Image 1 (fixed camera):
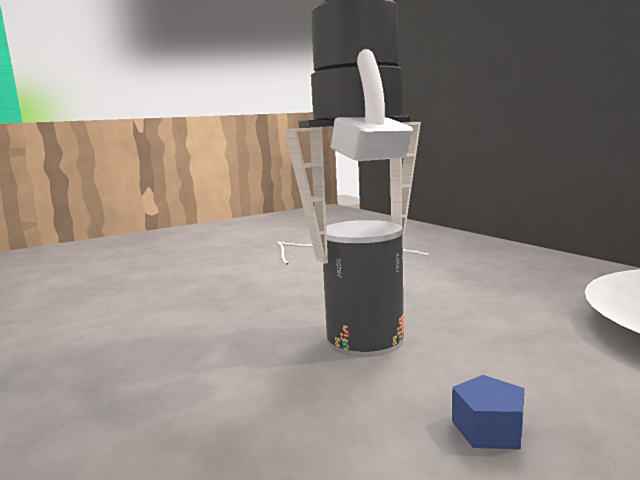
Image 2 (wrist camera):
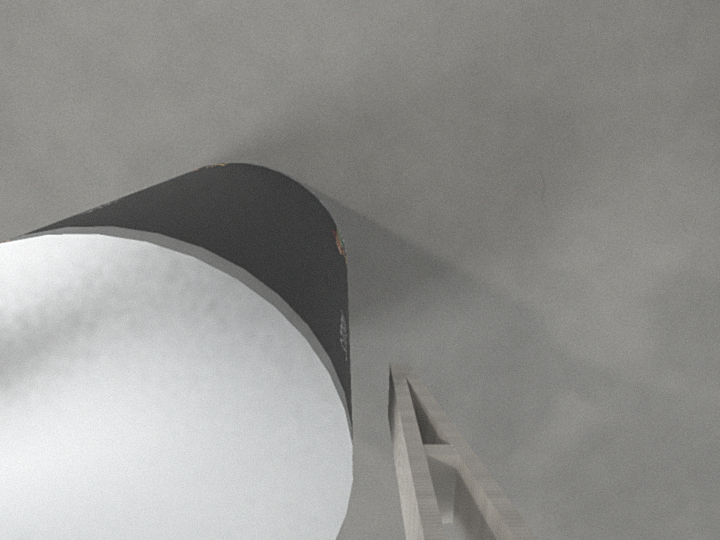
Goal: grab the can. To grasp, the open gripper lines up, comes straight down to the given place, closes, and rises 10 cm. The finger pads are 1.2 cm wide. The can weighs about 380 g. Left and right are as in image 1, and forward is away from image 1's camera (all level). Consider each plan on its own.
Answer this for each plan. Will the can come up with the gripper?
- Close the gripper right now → Yes
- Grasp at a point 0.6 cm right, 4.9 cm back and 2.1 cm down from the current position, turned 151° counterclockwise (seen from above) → No
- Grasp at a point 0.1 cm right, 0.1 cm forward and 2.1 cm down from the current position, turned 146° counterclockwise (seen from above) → Yes
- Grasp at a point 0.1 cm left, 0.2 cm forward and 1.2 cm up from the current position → Yes
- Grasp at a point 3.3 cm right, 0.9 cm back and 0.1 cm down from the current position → No
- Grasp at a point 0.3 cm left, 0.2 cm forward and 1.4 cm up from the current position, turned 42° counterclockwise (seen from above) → Yes
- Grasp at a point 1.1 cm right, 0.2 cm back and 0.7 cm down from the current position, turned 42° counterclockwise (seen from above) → Yes
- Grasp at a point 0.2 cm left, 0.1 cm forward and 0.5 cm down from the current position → Yes
